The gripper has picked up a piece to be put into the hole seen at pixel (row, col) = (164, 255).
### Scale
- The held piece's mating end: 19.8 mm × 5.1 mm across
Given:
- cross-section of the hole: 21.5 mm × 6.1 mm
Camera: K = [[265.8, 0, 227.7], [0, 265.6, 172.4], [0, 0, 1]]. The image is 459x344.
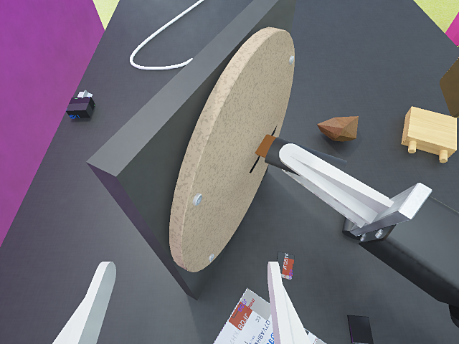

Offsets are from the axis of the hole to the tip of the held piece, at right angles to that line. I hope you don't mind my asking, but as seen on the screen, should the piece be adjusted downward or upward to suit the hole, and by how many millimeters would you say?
Downward, 14 mm

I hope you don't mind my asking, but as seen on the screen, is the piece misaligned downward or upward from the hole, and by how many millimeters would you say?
Upward, 14 mm
